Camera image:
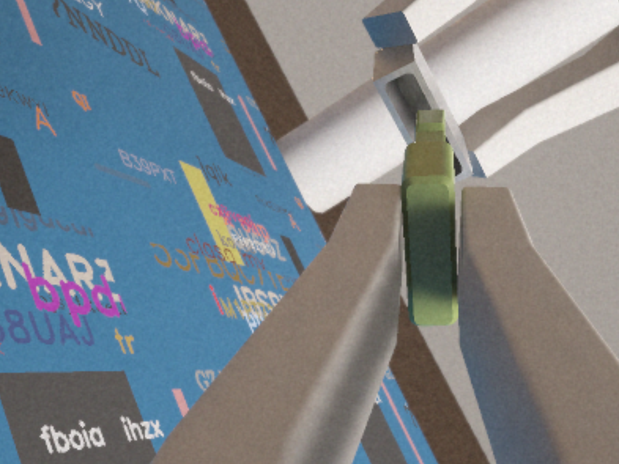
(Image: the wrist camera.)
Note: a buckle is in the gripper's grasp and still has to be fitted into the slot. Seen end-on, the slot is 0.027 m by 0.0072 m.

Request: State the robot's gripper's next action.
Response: Tilt the buckle's rear end 3.8° right, pivoting on its leading end. Turn it 23.9° counterclockwise, as seen from its rear end. Shift the buckle 0.9 mm left and 4.0 mm to the near side. Then push it straight in.
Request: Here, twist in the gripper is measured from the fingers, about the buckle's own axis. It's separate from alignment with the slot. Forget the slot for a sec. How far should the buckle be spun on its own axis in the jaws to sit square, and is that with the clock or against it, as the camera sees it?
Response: 3.8 degrees with the clock
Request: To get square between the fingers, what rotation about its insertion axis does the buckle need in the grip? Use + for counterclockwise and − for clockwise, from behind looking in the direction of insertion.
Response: -3.8°
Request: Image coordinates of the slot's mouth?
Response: (424, 129)
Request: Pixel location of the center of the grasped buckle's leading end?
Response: (432, 159)
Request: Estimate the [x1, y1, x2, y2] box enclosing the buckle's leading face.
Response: [416, 109, 447, 207]
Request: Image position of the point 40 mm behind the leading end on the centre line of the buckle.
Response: (430, 254)
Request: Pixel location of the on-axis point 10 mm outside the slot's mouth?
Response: (426, 145)
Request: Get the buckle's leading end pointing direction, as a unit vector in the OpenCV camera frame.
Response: [0.06, -0.45, 0.89]
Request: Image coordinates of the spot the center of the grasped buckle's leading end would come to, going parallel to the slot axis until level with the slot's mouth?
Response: (430, 145)
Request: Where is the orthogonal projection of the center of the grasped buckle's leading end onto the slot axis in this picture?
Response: (426, 143)
